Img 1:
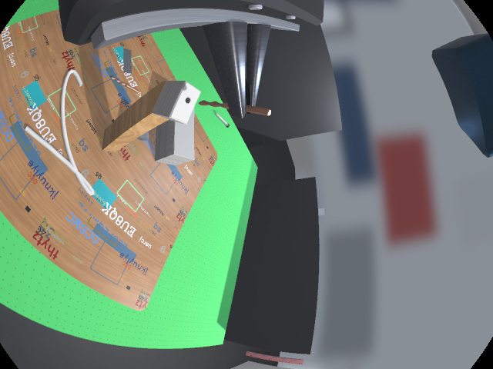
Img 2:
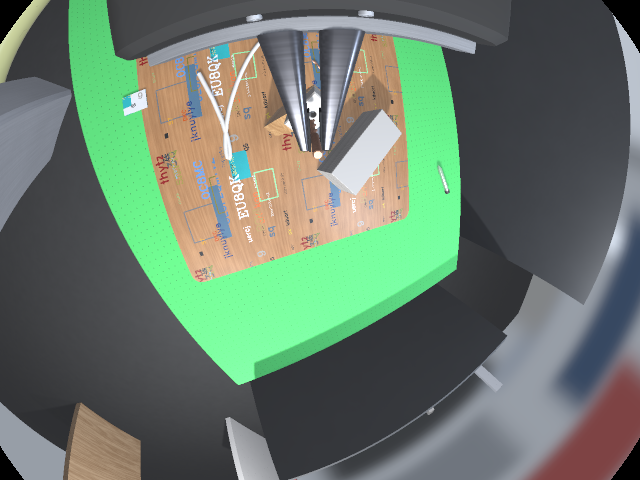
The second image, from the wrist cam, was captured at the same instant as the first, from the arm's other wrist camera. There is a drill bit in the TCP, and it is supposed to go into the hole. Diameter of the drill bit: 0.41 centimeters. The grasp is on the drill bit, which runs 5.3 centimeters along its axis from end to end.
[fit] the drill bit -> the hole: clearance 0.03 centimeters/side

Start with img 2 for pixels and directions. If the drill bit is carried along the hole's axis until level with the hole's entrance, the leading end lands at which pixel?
x=311, y=114
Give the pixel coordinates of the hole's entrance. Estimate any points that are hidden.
x=312, y=114
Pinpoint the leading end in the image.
x=311, y=120
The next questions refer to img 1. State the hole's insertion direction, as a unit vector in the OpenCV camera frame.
[-0.82, -0.41, 0.40]
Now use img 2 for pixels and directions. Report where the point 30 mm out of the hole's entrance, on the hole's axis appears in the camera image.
x=312, y=129
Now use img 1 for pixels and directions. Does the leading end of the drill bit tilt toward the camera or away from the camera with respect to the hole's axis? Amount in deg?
Toward, 1.2°
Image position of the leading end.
x=200, y=102
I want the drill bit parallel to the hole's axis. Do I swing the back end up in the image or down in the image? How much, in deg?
Down, 3.1°
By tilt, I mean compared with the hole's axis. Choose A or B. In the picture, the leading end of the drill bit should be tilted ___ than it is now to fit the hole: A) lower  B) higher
B
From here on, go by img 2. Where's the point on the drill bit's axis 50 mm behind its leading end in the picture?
x=317, y=152
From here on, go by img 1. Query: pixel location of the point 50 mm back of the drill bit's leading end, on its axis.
x=264, y=111
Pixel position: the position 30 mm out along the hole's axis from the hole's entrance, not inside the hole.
x=217, y=105
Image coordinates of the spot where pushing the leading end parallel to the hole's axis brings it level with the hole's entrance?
x=187, y=100
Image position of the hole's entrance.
x=188, y=100
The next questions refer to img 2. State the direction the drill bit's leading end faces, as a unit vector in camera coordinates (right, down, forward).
[-0.06, -0.71, 0.70]
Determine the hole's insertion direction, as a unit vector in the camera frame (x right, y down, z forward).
[-0.02, -0.74, 0.67]
